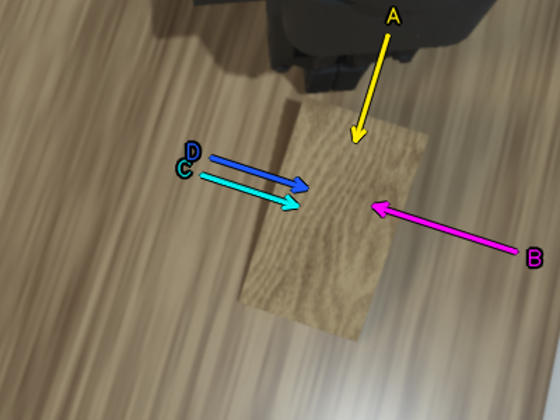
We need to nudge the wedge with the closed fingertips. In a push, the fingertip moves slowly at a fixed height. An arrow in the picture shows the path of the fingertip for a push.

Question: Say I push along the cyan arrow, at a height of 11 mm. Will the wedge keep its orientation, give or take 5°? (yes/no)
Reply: no
